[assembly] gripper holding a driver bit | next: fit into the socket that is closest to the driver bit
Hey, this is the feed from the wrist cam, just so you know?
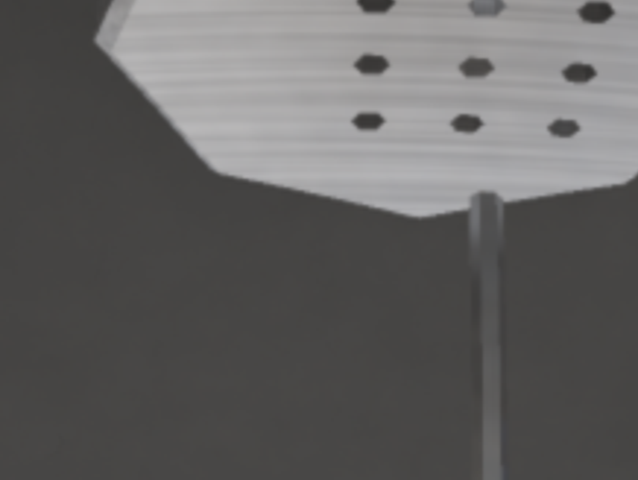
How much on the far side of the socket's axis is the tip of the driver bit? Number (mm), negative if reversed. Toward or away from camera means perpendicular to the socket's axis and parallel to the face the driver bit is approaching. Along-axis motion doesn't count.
-1.4
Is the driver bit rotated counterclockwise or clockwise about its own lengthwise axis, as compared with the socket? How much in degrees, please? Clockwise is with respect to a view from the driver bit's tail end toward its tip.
Can't tell exactly from this view: somewhere between 19 degrees clockwise and 17 degrees counterclockwise. I'd look again from closer, or from another side.
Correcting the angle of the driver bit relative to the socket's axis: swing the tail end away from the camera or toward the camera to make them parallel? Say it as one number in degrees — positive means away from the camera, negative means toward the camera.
-10
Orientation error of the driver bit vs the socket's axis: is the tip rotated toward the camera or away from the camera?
toward
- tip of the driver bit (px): (486, 195)
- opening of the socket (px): (476, 67)
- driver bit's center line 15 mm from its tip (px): (488, 340)
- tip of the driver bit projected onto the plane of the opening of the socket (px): (476, 59)
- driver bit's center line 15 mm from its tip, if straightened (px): (493, 329)
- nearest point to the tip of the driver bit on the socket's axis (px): (485, 203)
